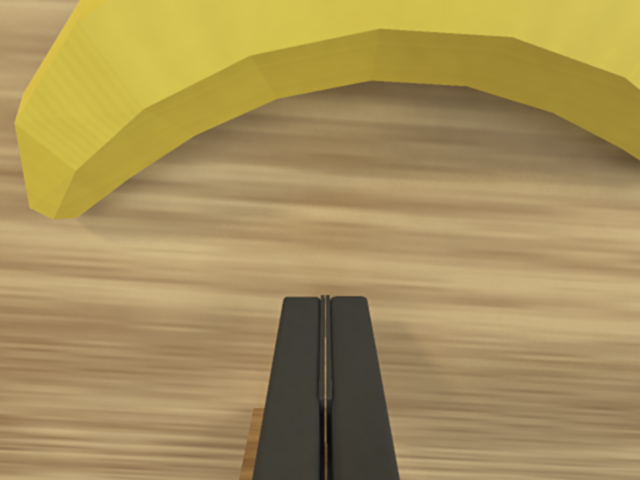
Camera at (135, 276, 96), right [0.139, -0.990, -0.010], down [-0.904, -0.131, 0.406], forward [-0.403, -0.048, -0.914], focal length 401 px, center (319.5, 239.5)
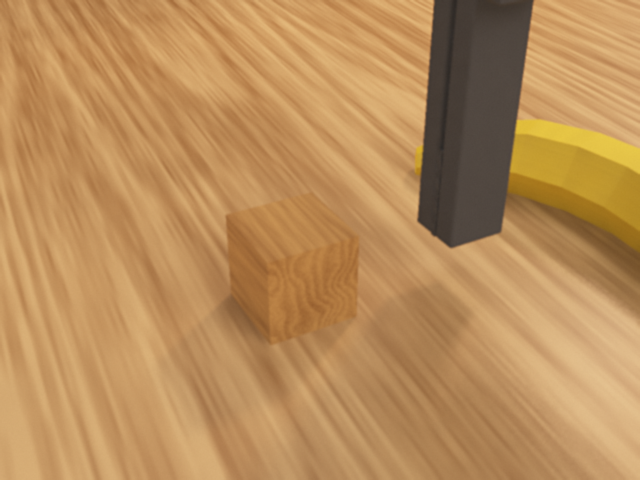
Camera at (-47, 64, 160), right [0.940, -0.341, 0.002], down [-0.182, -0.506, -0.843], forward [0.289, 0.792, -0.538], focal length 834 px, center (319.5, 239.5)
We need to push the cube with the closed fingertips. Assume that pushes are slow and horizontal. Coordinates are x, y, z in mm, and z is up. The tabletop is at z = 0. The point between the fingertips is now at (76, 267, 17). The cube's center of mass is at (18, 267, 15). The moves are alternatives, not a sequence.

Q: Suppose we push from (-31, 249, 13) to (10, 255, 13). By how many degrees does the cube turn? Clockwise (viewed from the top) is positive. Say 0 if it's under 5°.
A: -10

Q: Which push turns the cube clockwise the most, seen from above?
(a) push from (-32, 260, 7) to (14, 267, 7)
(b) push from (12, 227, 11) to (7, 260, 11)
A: (b)

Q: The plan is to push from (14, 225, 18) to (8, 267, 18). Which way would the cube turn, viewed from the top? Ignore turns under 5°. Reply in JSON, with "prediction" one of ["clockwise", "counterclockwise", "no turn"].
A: {"prediction": "clockwise"}

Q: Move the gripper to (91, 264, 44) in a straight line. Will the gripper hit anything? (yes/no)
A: no

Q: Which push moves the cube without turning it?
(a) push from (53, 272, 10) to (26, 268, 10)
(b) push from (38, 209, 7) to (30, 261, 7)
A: (a)

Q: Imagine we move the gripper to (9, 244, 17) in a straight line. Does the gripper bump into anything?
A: Yes.
